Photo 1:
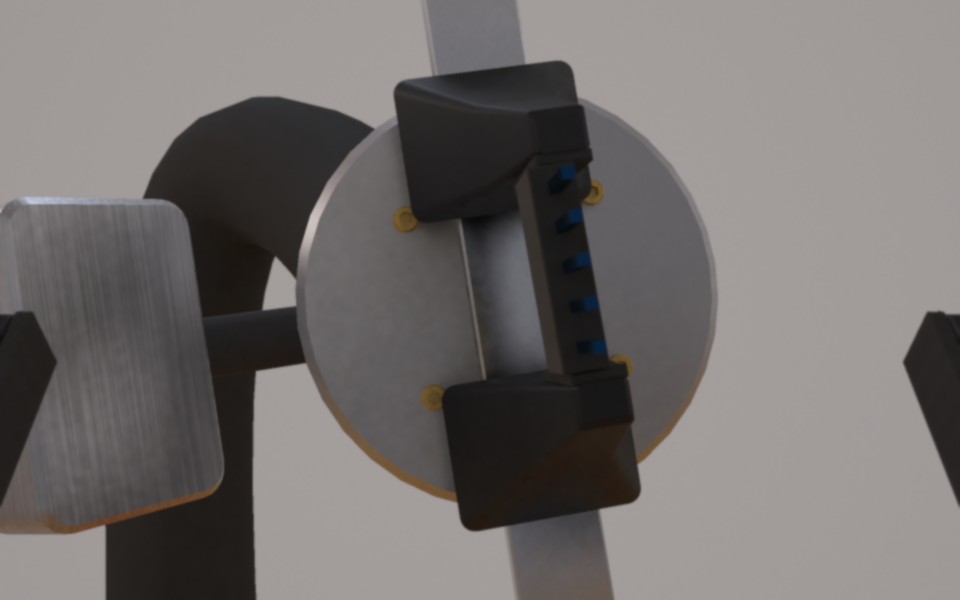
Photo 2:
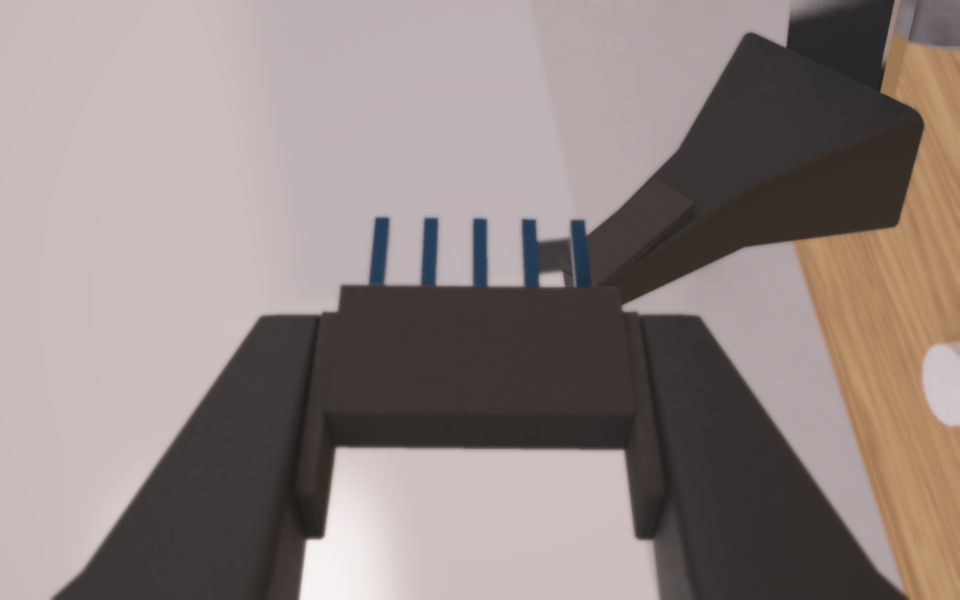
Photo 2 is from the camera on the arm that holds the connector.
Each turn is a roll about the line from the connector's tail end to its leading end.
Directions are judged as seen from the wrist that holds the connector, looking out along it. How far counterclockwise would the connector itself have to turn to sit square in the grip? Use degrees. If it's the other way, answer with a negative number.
1

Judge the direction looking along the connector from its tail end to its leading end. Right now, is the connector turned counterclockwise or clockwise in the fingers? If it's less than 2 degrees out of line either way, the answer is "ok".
ok
